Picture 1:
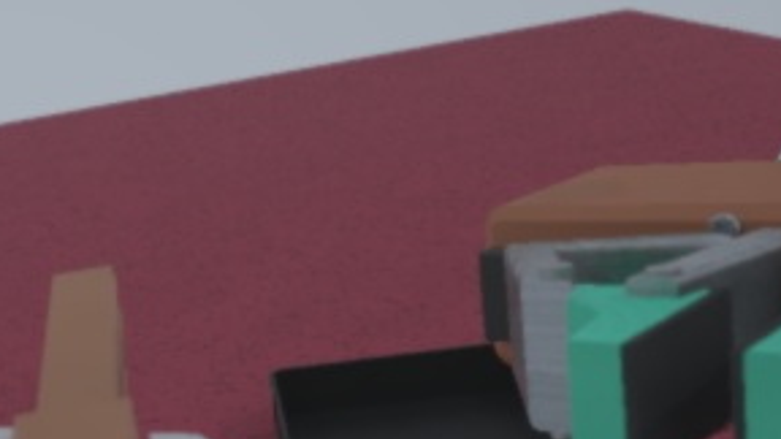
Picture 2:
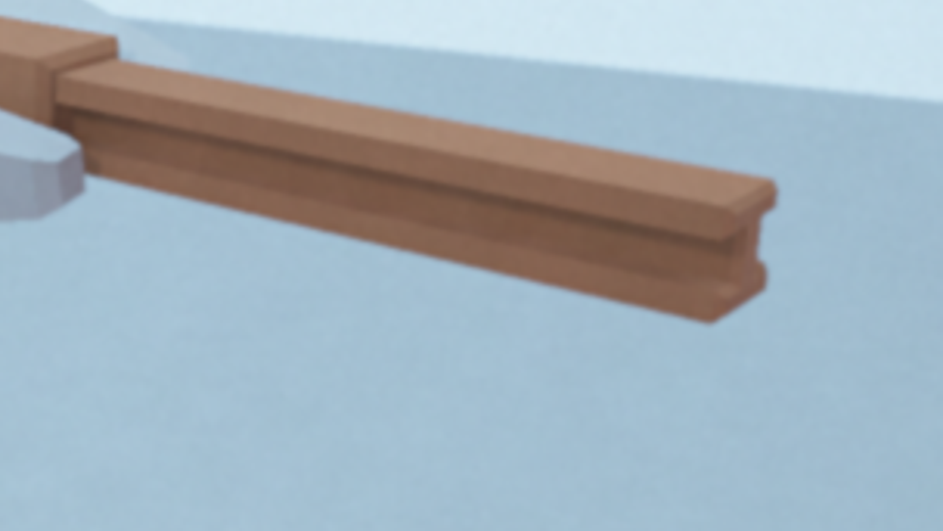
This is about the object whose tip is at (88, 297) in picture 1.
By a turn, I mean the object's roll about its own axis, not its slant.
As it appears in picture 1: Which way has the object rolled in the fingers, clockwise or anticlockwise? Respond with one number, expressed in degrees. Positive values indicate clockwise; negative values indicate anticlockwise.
-12

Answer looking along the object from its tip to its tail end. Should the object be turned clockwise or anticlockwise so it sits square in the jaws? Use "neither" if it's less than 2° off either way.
Anticlockwise

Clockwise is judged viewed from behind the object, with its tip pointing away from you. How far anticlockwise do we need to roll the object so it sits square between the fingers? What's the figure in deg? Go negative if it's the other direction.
-12

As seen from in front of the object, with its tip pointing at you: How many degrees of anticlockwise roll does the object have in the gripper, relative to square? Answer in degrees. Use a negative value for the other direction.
-12
